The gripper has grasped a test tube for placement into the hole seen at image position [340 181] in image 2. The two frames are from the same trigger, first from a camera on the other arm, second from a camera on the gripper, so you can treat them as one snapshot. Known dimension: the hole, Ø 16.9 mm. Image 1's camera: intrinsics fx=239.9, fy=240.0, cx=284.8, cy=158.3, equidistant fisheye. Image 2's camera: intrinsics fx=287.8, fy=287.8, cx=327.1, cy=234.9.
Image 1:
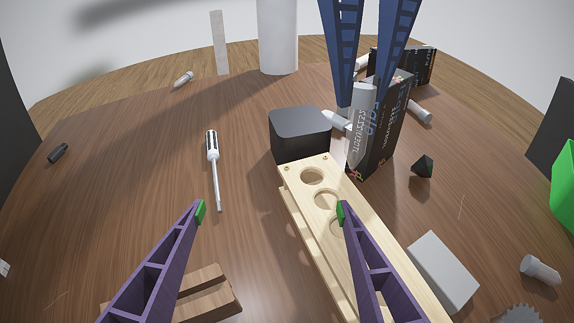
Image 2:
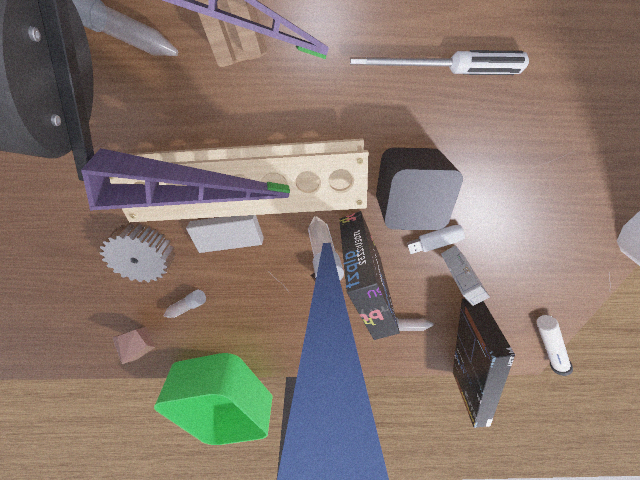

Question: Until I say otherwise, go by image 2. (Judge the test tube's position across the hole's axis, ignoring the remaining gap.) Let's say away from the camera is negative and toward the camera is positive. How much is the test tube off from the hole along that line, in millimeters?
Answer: -19.1 mm
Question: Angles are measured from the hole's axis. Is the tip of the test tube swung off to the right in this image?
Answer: No.
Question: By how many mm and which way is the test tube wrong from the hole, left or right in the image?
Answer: 18.6 mm left
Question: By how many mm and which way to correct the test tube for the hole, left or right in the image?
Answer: 18.6 mm right
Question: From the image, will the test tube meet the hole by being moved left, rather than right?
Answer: No
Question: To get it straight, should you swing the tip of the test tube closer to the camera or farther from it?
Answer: farther
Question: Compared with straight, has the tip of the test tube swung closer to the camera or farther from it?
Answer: closer
